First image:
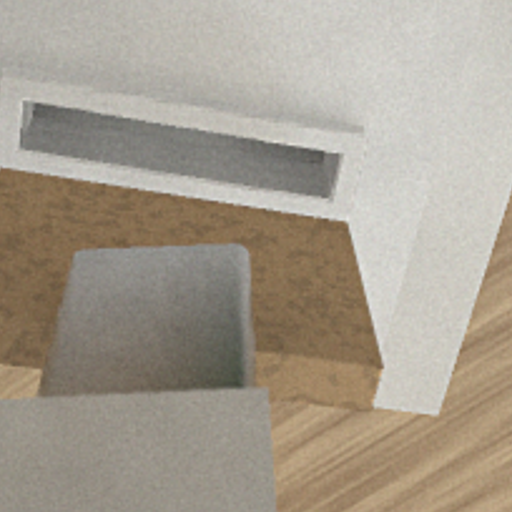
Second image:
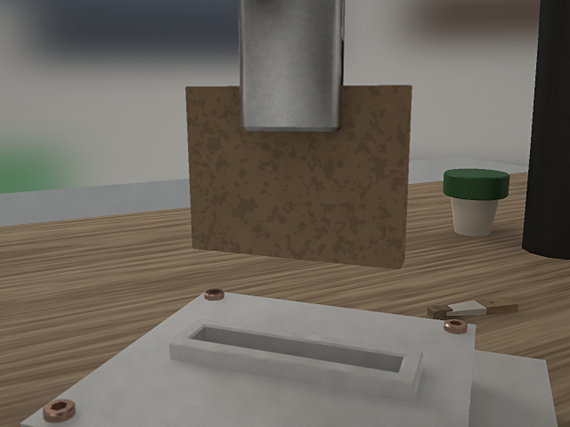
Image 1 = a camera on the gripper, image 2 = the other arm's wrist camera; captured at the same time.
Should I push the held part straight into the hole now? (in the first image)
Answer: Yes. It's lined up and straight, so slide it straight in.

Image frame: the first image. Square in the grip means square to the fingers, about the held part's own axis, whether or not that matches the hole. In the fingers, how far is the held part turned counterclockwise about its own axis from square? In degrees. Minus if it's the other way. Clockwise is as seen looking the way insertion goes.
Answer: -12.3
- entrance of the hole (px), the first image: (181, 152)
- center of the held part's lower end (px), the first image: (174, 214)
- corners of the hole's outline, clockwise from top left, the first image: (22, 101), (340, 155), (330, 200), (18, 150)
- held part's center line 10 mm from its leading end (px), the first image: (172, 245)
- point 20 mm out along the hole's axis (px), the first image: (177, 201)
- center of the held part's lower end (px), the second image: (294, 254)
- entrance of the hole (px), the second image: (293, 346)
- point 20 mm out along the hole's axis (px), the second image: (292, 270)
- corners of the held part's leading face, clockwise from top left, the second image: (192, 248), (204, 242), (404, 261), (400, 270)
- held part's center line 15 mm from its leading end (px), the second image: (294, 194)
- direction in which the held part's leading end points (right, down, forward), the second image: [0.01, 0.98, 0.22]
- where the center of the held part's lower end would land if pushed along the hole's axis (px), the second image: (294, 345)
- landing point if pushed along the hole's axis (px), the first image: (179, 154)

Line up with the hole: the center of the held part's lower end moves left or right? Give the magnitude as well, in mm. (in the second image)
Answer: 0.3 mm left
